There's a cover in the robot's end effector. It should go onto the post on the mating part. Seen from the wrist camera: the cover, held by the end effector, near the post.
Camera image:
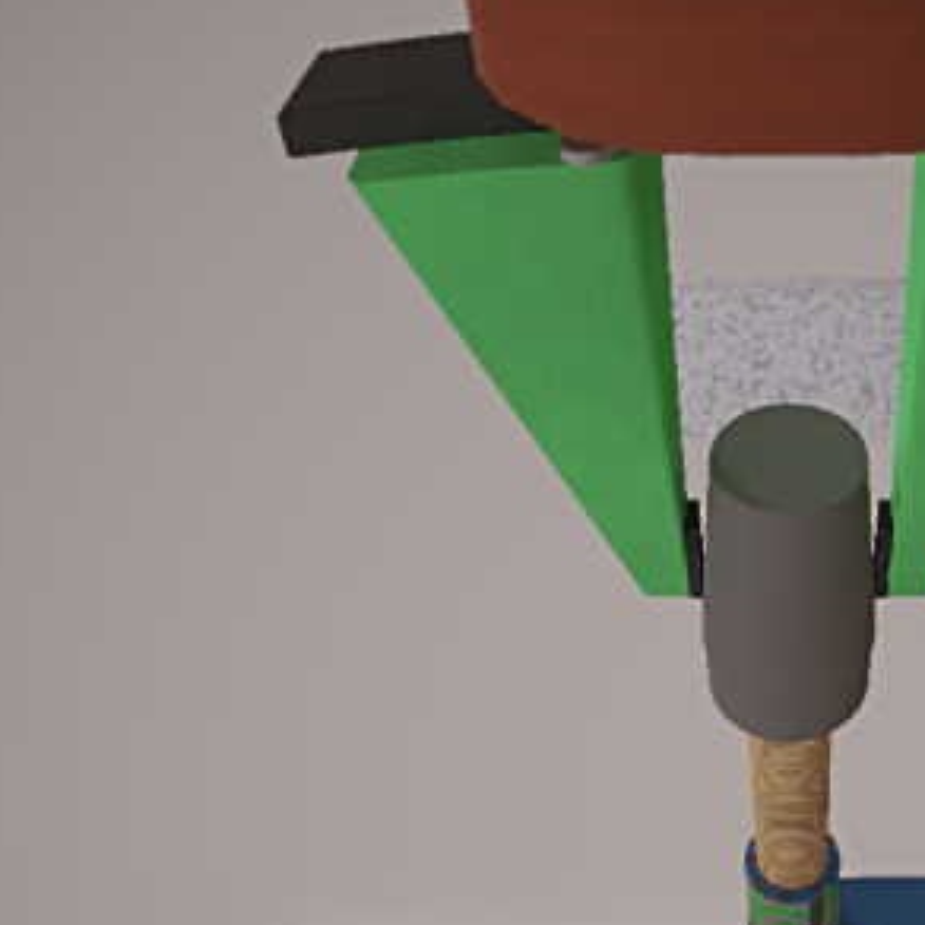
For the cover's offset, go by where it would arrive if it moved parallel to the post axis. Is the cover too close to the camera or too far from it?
Too close

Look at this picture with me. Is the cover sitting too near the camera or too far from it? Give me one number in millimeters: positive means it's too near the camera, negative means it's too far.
+8.1 mm
